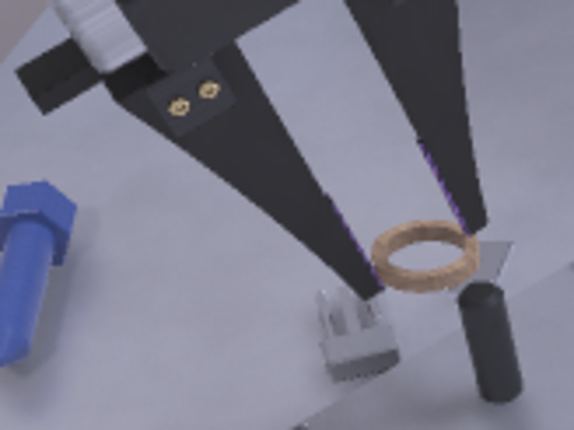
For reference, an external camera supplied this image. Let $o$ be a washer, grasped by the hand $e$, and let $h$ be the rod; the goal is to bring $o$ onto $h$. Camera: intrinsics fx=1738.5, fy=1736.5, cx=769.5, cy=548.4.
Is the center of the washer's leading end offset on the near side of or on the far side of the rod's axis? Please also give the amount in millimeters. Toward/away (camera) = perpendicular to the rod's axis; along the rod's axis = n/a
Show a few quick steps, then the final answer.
Lower end at (427, 263), rod at (478, 290)
Gap along the axis ≈ 5.6 mm
Pushed straight on, it lands at (431, 279)
Its miss has a component of 21.1 px to the far side
Scale that way ≈ 1.92 px/mm
Offset = 21.1 / 1.92 = 11.0 mm
=> 11.0 mm to the far side
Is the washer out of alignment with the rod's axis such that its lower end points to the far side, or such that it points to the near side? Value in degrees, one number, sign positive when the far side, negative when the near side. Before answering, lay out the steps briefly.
If it were straight, the washer would be seen about 57° from end-on
It's seen about 58° from end-on
Its upper end leans 58 - 57 = 1° to the far side, so its lower end points to the near side
=> -1
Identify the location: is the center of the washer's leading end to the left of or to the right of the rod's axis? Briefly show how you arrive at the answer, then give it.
Lower end at (427, 263), rod at (478, 290)
Gap along the axis ≈ 5.6 mm
Pushed straight on, it lands at (431, 279)
Its miss has a component of 43.4 px left
Scale that way ≈ 3.42 px/mm
Offset = 43.4 / 3.42 = 12.7 mm
=> Left
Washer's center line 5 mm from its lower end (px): (425, 249)
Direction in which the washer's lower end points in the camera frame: [-0.01, 0.74, 0.67]
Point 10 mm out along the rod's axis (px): (472, 262)
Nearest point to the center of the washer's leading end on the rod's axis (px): (474, 274)
